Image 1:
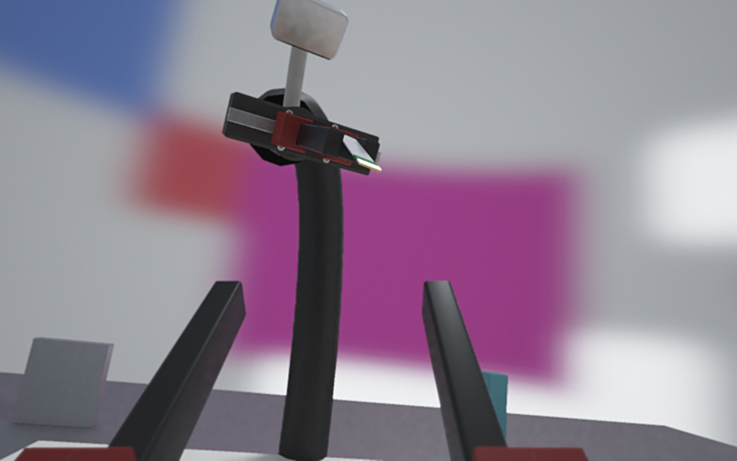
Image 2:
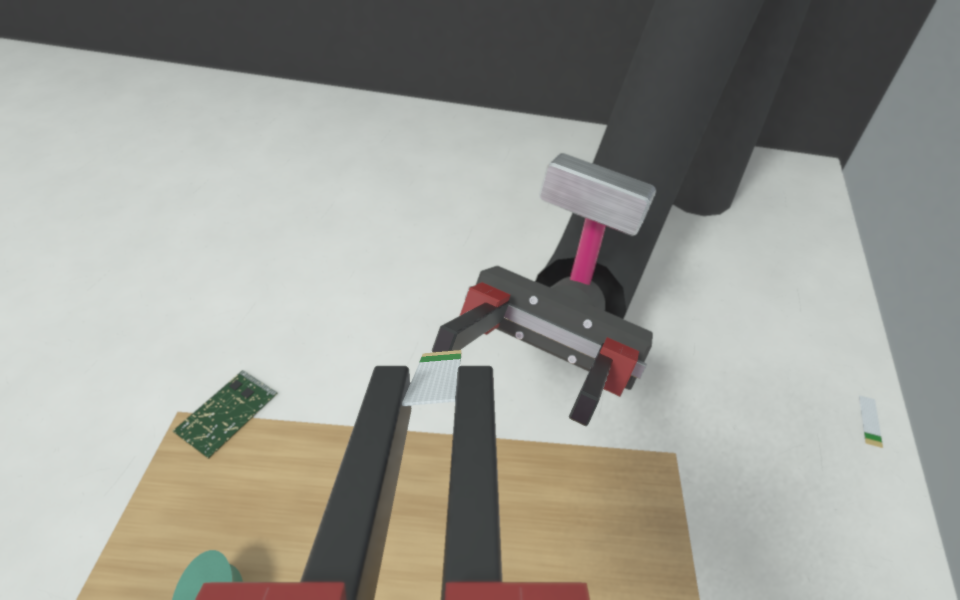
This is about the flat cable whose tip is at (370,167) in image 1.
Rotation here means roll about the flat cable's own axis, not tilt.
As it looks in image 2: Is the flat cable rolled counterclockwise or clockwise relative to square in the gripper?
Counterclockwise
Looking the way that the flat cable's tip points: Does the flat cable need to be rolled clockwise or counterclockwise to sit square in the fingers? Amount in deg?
5 deg clockwise
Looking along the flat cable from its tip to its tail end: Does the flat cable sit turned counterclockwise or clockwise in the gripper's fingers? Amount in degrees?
5 deg clockwise
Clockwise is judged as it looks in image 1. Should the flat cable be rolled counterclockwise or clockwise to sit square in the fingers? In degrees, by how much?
5 deg counterclockwise
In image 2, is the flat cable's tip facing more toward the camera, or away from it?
Away
